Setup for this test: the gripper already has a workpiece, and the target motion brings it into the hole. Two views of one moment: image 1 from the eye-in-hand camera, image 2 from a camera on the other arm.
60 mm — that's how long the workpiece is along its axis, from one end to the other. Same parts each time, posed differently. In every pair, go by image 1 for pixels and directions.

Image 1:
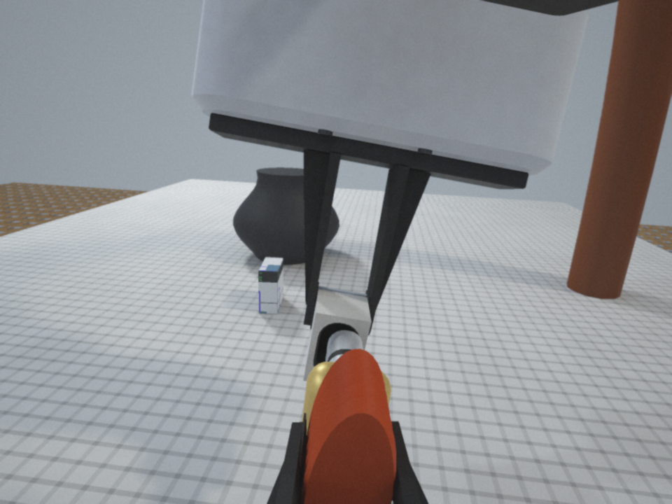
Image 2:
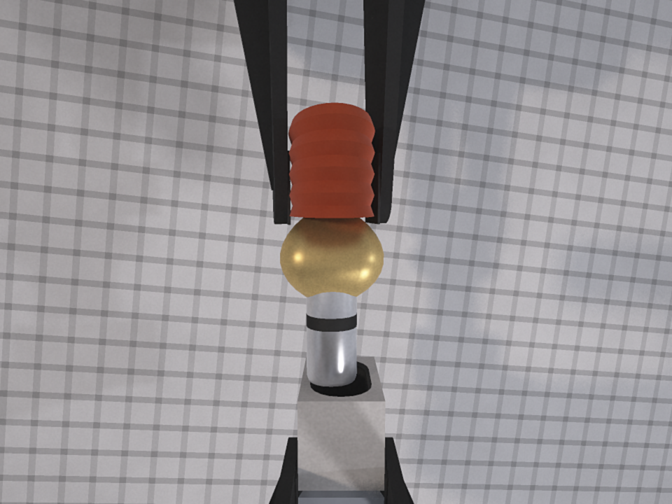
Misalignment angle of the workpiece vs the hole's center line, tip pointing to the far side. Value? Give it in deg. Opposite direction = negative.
0
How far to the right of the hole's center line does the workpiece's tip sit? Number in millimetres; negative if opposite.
+2.5
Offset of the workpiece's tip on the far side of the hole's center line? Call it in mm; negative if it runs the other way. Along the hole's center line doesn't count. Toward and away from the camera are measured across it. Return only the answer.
+0.2
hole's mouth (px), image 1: [336, 352]

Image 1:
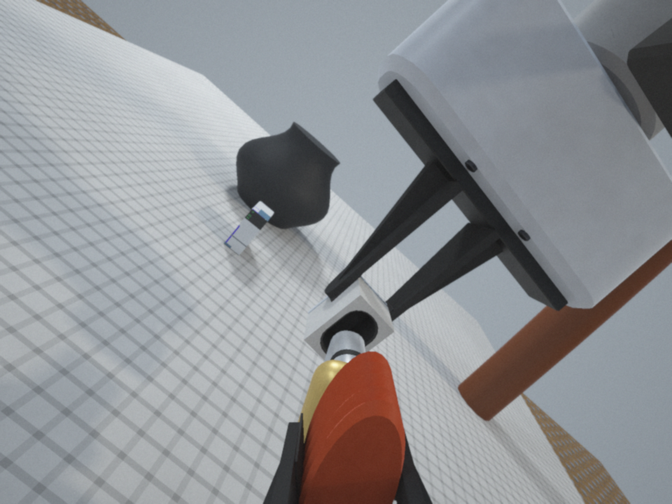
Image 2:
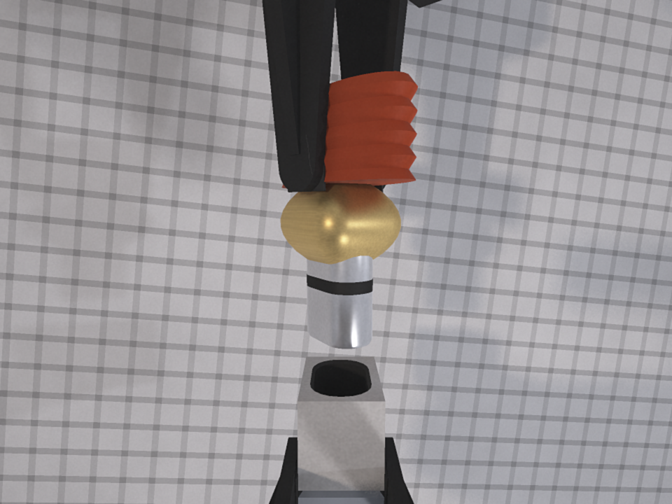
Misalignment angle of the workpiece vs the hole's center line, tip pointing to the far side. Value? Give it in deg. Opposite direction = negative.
0
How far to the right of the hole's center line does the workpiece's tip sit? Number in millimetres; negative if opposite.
-2.2
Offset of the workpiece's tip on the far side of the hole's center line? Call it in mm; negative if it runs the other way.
+2.4
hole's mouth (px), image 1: [348, 335]

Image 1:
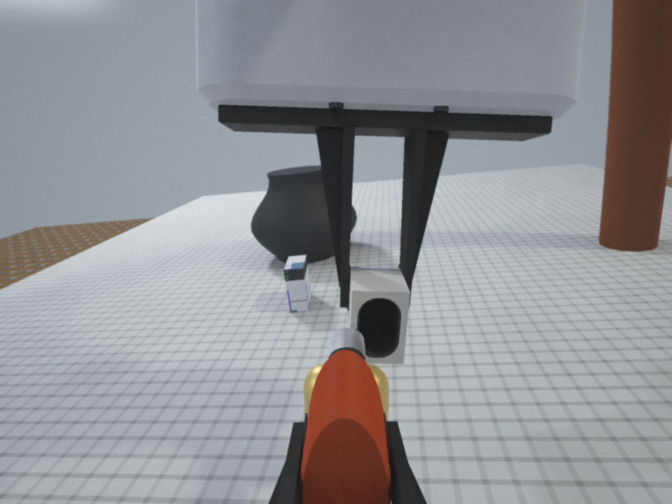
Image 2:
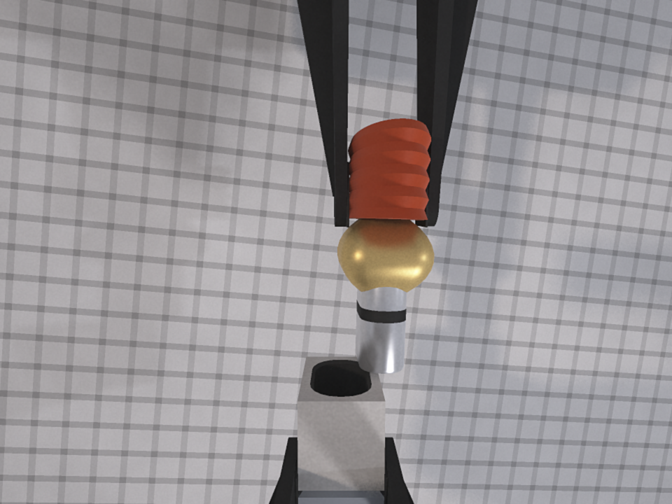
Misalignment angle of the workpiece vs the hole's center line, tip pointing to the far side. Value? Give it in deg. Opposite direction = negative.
-2
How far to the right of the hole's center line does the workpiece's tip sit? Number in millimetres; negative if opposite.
-11.8
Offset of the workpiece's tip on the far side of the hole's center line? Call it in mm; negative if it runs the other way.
+7.4
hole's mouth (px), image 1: [378, 328]

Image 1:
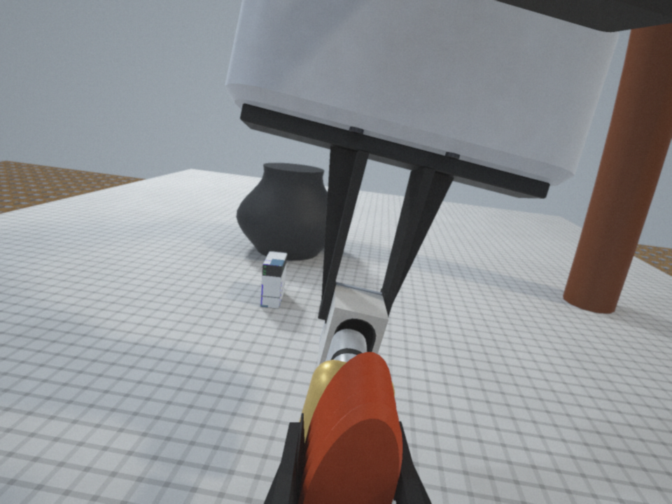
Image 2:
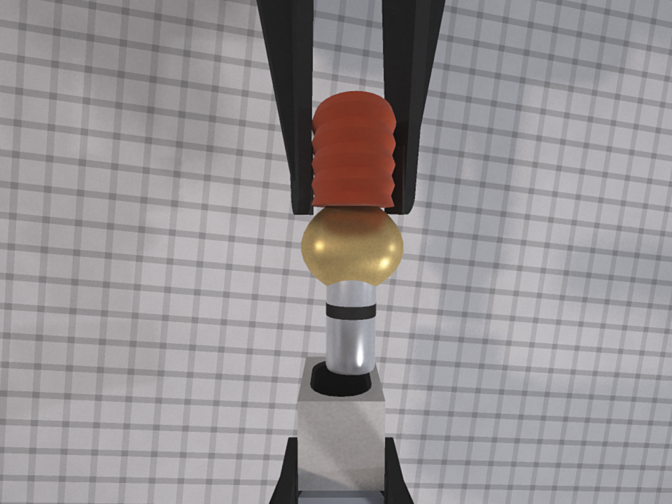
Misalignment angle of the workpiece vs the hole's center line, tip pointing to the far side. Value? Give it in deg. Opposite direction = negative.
-1
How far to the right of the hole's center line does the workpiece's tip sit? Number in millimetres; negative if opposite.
-2.4
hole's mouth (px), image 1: [351, 347]

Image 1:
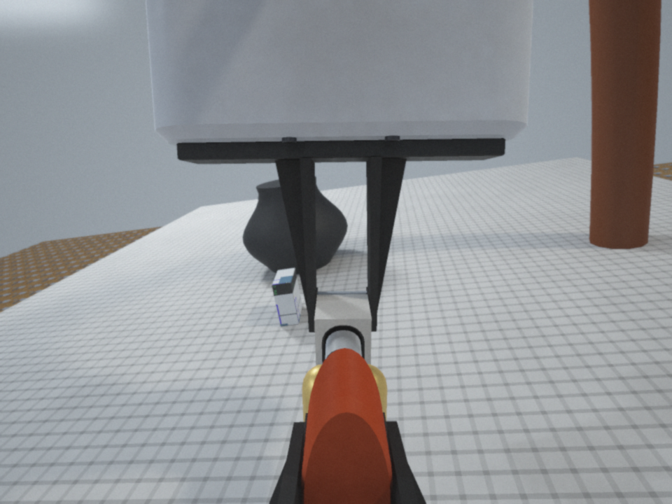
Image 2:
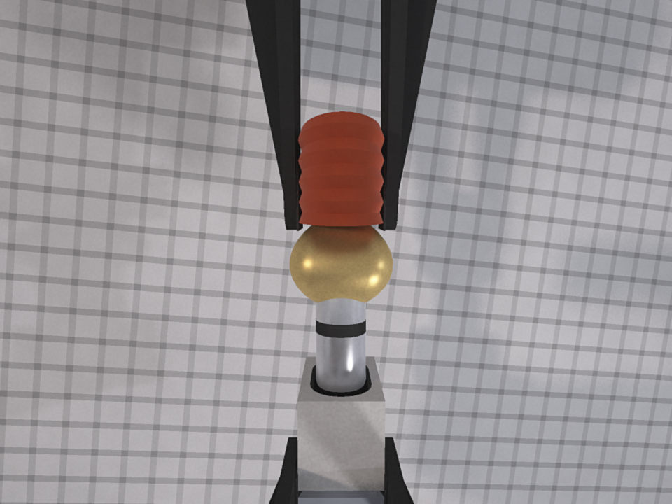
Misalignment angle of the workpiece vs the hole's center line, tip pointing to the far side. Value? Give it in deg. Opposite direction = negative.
0
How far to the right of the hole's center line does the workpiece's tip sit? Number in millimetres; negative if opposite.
0.0
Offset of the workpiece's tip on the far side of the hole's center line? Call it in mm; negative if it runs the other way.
0.0
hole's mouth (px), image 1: [343, 354]
